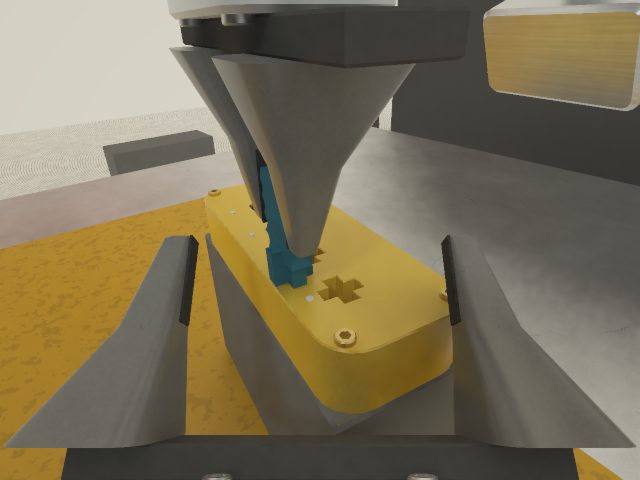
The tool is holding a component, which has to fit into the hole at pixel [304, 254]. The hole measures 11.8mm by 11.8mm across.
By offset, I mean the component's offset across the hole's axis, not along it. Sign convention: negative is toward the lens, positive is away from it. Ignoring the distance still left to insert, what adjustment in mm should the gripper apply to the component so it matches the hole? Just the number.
13.3
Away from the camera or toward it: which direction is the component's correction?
Away from the camera.
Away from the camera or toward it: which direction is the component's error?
Toward the camera.
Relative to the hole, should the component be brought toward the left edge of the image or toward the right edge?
It should be brought toward the right edge.
